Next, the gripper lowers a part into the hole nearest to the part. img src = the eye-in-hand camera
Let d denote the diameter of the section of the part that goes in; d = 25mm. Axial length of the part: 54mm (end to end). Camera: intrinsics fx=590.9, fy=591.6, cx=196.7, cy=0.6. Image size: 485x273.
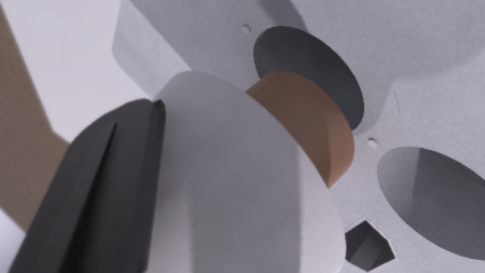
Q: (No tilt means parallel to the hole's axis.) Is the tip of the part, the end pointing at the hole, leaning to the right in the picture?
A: Yes
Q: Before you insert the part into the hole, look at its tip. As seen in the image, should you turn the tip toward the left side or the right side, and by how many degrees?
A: The left side, 4.8 degrees
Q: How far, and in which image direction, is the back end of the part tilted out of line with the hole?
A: 4.8° to the left
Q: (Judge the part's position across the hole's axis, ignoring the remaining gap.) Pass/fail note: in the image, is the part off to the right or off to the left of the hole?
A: Off to the right
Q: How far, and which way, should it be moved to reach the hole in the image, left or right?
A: 5.6 mm left
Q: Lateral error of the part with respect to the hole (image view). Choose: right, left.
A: Right
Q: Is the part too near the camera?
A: No
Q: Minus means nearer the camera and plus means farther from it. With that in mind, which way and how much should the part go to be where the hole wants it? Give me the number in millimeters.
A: -4.8 mm
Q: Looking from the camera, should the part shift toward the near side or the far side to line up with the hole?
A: Near side
